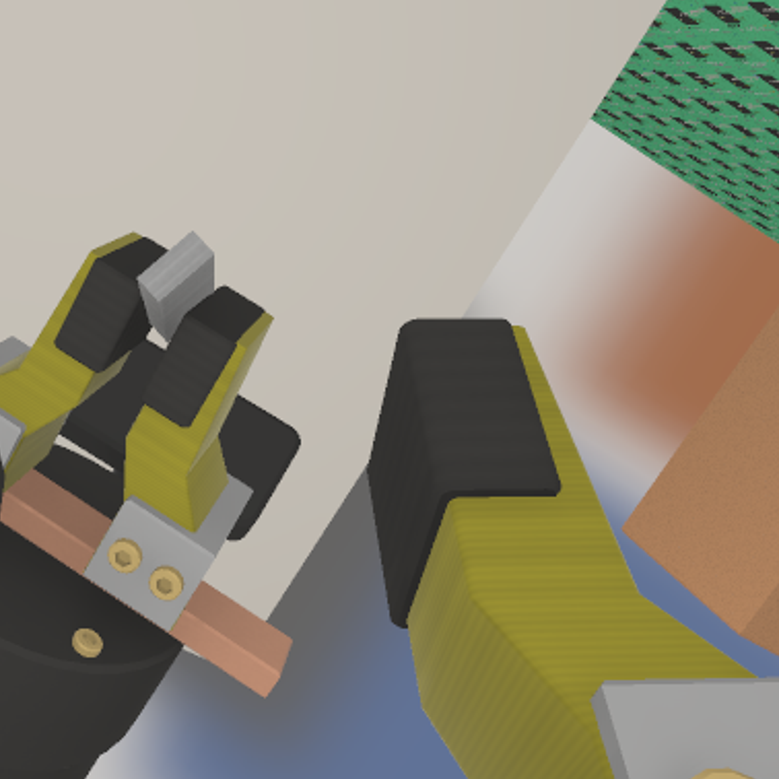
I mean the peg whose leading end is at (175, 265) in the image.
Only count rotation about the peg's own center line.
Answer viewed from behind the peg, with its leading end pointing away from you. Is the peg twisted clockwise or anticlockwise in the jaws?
Anticlockwise
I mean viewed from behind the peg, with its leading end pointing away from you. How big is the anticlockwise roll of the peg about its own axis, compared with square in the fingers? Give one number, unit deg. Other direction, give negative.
16
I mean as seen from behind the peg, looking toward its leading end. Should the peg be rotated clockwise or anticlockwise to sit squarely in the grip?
Clockwise
